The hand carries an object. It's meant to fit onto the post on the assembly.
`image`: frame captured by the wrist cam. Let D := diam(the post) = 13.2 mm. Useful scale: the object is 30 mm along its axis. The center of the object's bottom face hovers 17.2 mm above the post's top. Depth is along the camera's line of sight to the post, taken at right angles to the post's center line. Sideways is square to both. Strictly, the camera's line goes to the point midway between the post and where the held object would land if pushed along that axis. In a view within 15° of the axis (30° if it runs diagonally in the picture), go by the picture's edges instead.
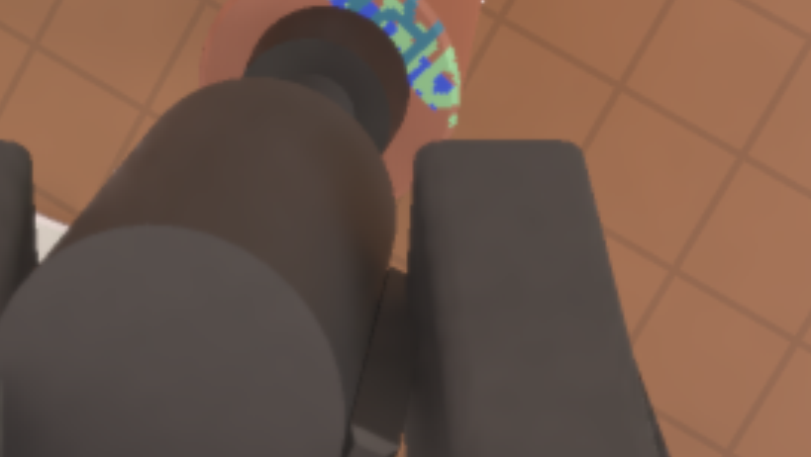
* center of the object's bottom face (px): (260, 210)
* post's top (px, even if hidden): (299, 139)
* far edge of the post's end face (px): (286, 163)
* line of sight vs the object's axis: 18.9 deg
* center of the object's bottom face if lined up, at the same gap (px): (261, 211)
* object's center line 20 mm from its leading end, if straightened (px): (199, 325)
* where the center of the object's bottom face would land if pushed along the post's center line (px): (298, 139)
